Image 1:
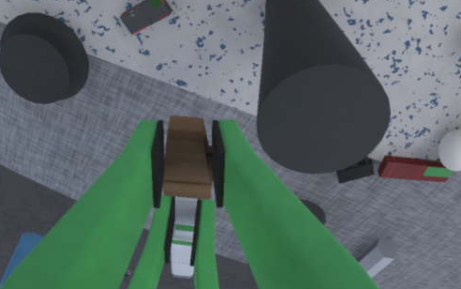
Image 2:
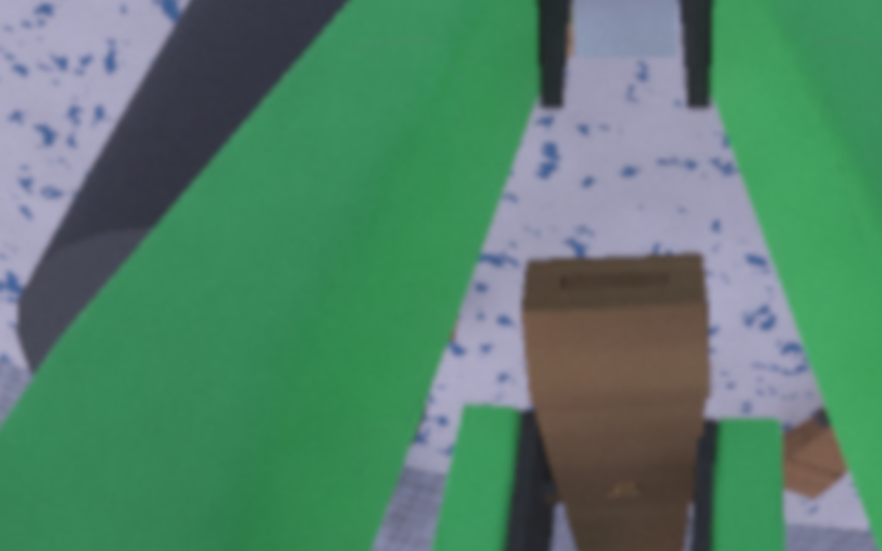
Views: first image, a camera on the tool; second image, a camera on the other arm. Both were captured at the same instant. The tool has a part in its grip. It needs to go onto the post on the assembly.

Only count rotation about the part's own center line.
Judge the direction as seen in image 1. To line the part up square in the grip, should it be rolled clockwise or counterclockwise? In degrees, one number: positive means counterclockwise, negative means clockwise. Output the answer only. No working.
7
